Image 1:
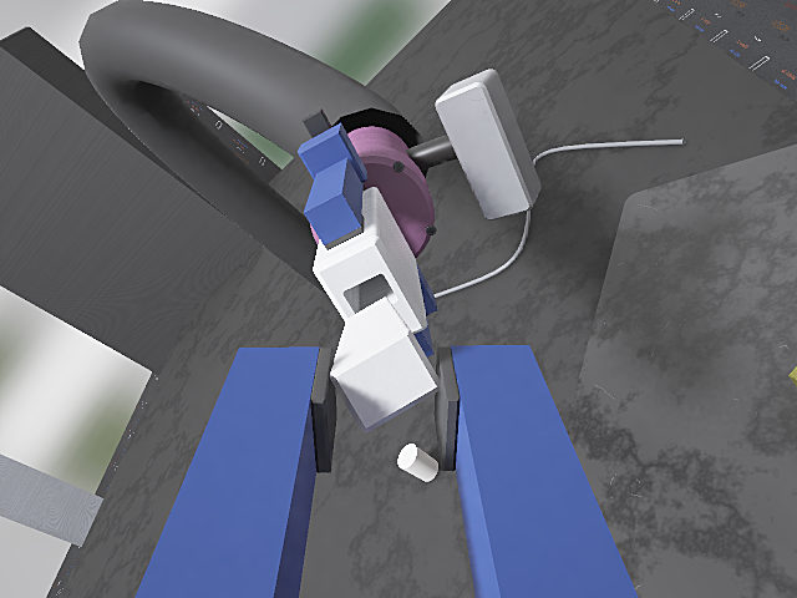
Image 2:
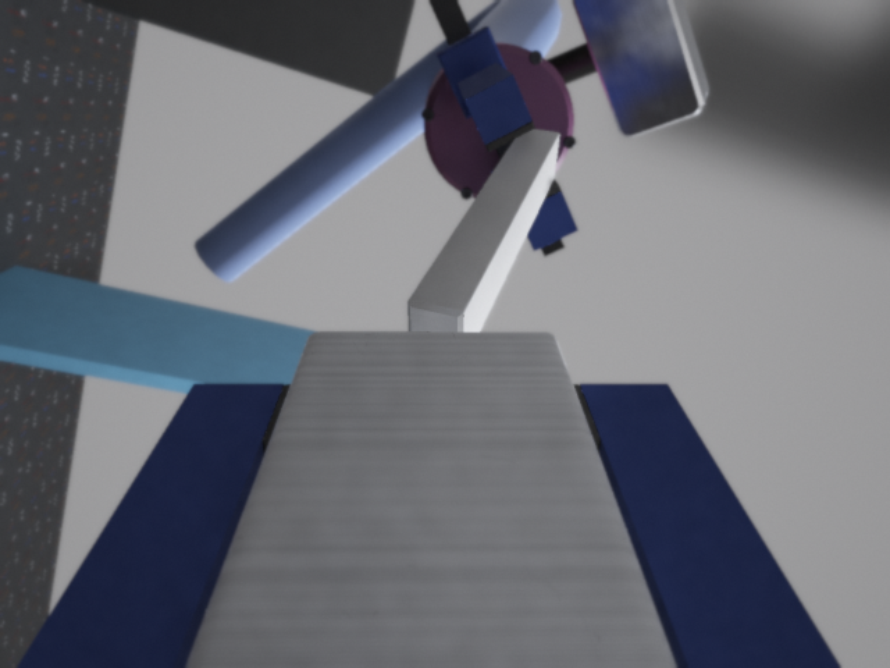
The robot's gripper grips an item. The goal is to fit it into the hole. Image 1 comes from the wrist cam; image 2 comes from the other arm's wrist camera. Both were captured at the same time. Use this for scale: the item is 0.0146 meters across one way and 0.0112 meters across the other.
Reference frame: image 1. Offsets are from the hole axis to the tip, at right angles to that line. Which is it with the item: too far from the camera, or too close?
Too far from the camera, 0.8 mm.

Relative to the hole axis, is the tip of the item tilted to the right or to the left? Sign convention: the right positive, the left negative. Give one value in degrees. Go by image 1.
-1

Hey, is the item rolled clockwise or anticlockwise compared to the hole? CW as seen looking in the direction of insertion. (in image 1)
Anticlockwise

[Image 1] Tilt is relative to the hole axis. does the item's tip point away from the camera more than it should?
yes

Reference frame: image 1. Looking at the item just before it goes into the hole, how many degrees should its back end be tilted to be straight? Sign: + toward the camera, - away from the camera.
-23°

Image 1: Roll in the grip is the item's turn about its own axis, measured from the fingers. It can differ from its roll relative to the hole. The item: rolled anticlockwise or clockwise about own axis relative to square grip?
Anticlockwise
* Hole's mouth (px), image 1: (370, 296)
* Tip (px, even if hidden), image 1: (374, 323)
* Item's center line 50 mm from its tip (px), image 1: (379, 345)
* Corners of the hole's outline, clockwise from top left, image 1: (341, 292), (382, 272), (398, 301), (358, 320)
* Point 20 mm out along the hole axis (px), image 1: (370, 325)
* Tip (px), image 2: (433, 338)
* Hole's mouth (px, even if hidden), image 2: (442, 390)
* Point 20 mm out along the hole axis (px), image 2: (440, 335)
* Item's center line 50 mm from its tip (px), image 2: (502, 216)
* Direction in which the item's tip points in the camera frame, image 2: [-0.33, 0.60, -0.73]
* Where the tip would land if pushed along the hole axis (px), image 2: (433, 386)
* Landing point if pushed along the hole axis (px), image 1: (374, 298)

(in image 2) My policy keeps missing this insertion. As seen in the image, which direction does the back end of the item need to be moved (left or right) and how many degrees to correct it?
Left, 20 degrees
